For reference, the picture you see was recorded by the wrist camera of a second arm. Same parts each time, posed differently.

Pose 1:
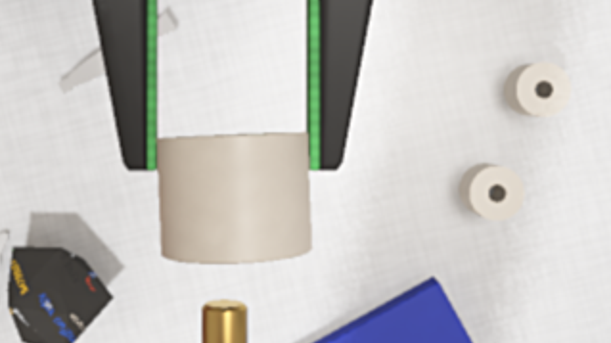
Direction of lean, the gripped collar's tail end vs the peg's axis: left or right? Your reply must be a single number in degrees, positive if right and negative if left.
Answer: -2.4
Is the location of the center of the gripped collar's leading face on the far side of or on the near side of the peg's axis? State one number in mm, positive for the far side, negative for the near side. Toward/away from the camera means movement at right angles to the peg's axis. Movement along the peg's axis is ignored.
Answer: -4
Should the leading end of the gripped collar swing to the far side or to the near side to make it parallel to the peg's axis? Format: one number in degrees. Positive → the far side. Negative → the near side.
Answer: -0.2
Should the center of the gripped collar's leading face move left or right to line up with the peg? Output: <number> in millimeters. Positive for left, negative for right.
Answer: 2

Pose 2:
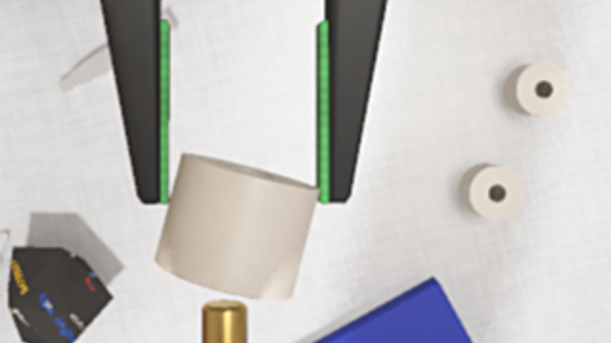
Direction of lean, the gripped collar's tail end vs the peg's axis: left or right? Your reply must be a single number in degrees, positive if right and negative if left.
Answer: 14.4
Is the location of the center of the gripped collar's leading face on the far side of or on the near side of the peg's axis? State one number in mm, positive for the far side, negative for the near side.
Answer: 4
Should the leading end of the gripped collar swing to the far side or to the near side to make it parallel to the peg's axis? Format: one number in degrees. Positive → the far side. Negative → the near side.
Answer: -1.4
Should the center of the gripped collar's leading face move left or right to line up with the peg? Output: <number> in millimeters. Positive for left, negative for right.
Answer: 0
